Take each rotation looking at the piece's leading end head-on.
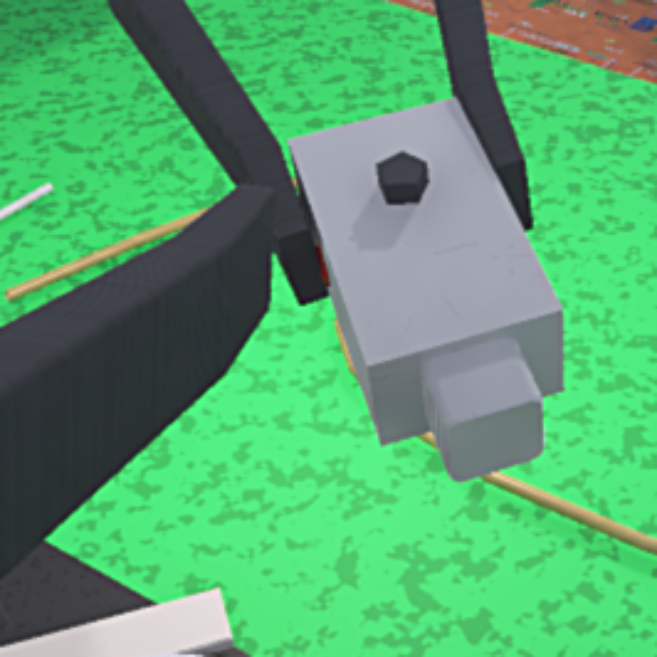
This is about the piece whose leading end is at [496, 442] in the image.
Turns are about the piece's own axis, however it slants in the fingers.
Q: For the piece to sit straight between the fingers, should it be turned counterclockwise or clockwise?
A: counterclockwise

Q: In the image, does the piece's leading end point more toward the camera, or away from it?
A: toward
